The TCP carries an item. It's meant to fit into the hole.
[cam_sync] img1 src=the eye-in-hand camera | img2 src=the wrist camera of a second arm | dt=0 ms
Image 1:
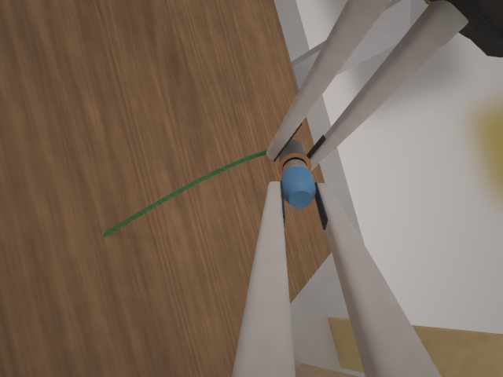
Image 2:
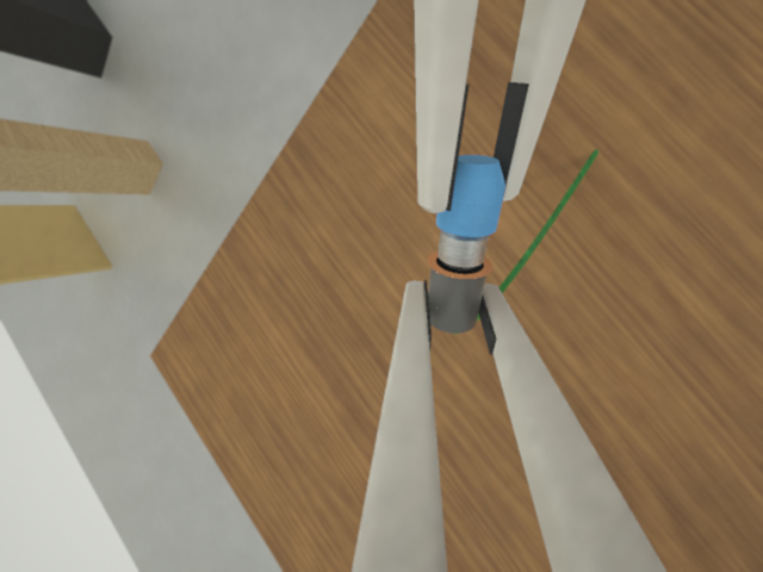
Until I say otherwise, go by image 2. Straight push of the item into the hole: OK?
Yes. It's lined up and straight, so slide it straight in.
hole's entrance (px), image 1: (294,167)
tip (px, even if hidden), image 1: (294,168)
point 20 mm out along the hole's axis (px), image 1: (297,184)
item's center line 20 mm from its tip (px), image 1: (297,184)
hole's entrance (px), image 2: (459,262)
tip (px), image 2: (459,262)
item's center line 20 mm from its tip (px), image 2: (468,207)
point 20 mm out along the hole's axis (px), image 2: (468,207)
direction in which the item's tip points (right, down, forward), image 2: [-0.01, 0.84, 0.54]
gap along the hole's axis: 0.000 m
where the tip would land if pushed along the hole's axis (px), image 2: (459,262)
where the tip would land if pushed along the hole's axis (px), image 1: (294,167)
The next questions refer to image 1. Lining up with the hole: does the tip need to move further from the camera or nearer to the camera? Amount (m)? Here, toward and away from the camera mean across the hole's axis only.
0.000 m
